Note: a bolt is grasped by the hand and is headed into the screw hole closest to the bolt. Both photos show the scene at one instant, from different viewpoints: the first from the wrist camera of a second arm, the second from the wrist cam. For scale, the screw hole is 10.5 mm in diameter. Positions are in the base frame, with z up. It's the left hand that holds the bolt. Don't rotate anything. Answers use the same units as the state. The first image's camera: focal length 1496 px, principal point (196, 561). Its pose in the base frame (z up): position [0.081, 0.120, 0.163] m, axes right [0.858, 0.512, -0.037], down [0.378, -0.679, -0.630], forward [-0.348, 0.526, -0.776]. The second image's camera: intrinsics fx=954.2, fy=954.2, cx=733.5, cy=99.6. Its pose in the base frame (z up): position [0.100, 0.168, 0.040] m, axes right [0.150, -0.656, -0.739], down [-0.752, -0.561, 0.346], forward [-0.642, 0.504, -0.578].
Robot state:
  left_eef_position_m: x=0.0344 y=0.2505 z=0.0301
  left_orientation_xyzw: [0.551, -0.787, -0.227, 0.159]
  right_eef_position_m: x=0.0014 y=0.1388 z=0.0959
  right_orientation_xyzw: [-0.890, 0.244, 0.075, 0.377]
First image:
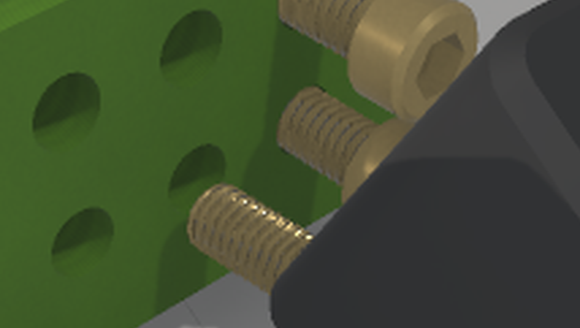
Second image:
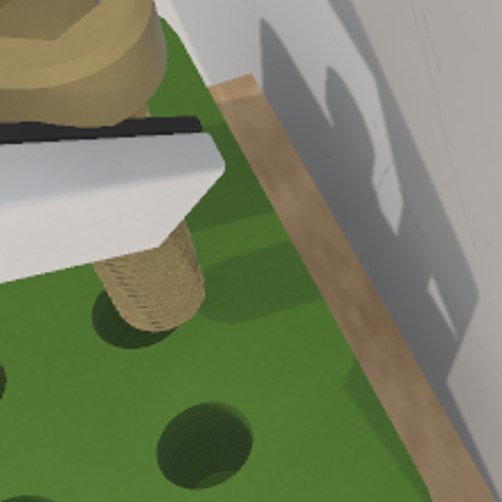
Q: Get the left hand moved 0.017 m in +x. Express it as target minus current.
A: x=0.0170 y=0.0000 z=0.0000

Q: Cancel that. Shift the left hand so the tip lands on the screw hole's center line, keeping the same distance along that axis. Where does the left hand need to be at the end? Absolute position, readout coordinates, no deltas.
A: x=0.0349 y=0.2519 z=0.0327
